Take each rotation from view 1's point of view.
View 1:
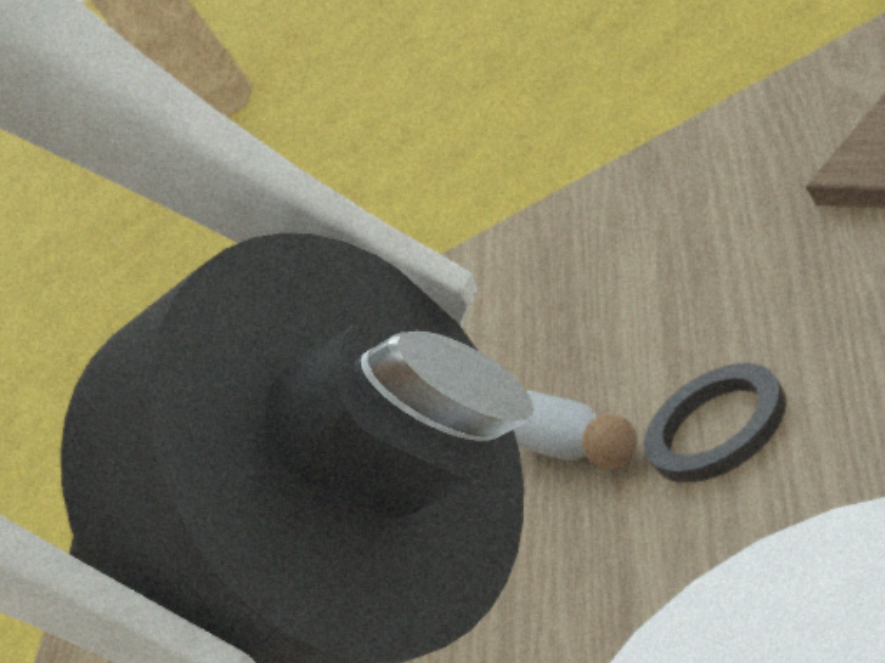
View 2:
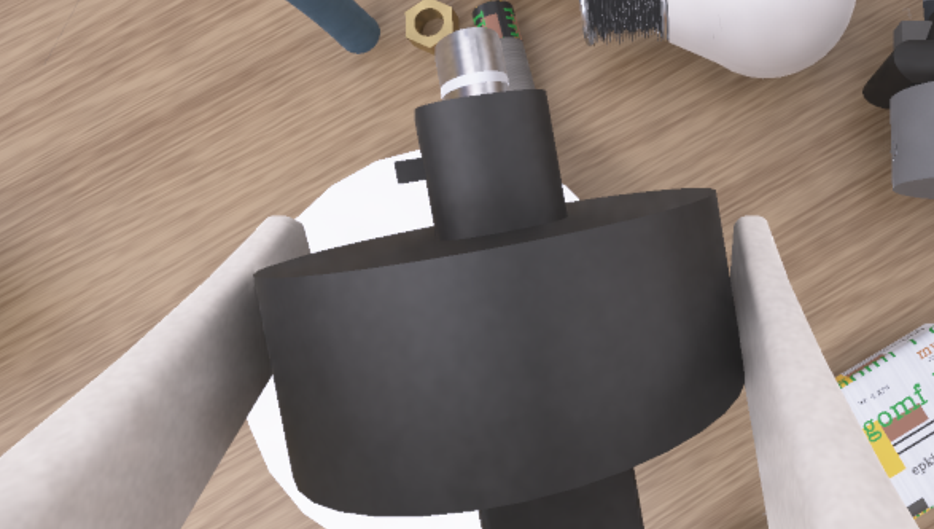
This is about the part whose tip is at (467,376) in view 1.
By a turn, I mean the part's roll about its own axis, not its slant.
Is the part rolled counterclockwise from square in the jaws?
Yes
